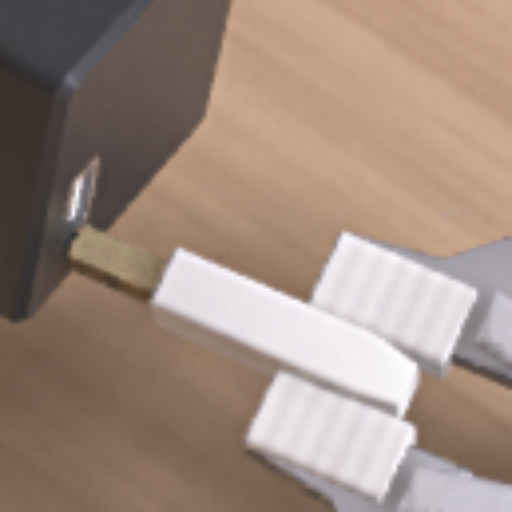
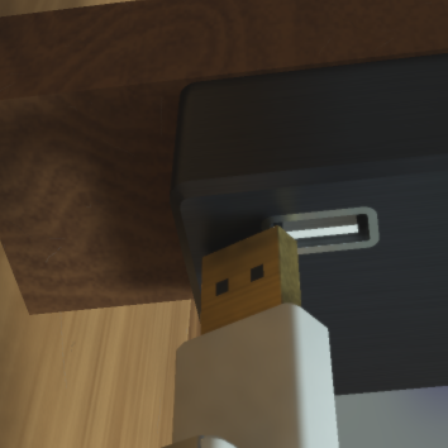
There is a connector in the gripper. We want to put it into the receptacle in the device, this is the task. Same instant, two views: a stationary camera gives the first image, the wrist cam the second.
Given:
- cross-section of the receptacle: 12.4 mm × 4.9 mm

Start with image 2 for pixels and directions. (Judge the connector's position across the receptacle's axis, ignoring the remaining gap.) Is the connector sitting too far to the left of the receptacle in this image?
Yes
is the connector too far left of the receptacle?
yes
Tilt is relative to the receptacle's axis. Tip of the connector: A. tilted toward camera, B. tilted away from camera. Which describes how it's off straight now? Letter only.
A
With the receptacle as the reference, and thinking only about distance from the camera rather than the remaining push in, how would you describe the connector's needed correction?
Closer to the camera
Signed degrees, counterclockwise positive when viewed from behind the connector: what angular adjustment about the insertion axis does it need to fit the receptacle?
-27
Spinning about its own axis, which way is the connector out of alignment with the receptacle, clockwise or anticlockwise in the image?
It's out anticlockwise.
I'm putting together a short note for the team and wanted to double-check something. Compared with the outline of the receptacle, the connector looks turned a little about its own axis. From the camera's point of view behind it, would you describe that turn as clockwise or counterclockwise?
Counterclockwise
